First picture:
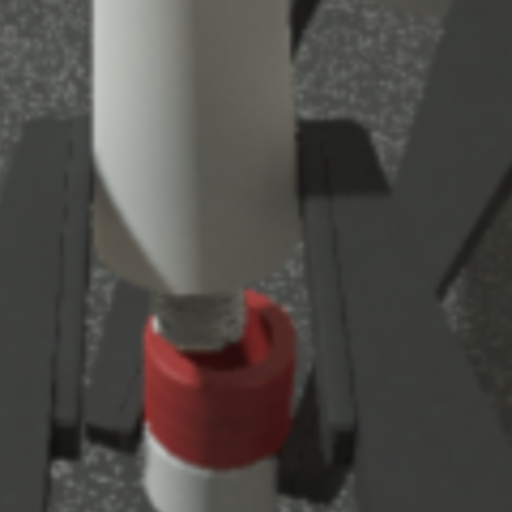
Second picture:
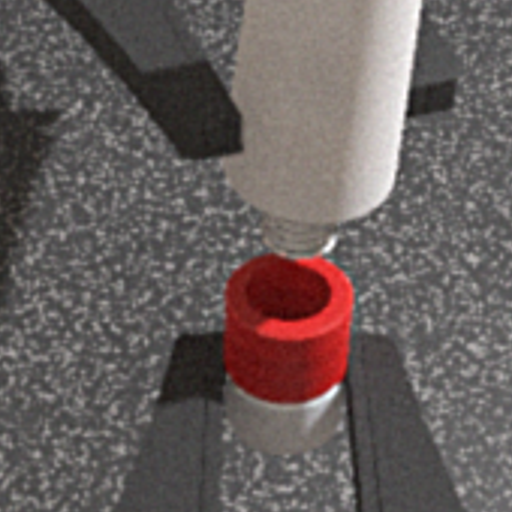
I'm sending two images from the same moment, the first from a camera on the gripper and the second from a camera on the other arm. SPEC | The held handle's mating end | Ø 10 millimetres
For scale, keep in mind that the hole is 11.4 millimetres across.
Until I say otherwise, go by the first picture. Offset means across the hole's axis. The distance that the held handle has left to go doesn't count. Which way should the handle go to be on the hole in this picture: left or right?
right
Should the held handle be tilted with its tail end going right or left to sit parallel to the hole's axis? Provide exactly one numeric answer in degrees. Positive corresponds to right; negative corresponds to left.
2.7
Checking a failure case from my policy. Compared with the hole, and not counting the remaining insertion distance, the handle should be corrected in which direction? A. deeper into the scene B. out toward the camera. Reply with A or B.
A
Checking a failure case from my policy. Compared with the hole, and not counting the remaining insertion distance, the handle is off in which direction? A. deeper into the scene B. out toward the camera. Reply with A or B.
B
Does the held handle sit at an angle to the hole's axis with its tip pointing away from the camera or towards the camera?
Towards
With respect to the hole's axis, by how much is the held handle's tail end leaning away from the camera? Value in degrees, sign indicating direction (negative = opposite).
4.6
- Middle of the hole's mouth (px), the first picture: [221, 334]
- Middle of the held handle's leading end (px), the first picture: [199, 323]
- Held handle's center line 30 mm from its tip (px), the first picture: [192, 75]
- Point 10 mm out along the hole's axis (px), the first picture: [224, 264]
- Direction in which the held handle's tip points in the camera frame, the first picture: [0.05, 0.84, 0.54]
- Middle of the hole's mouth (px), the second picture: [288, 291]
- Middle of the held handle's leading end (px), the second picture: [297, 234]
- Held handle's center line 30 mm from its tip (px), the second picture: [327, 34]
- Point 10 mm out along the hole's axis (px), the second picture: [291, 231]
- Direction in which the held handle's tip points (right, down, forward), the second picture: [-0.07, 0.64, 0.76]
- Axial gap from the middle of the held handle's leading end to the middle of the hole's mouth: 5 mm
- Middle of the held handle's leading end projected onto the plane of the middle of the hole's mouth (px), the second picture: [296, 266]
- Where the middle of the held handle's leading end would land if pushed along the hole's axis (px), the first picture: [198, 361]
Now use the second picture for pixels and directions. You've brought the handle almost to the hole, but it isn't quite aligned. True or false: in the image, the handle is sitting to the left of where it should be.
False
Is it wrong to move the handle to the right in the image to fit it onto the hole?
Yes
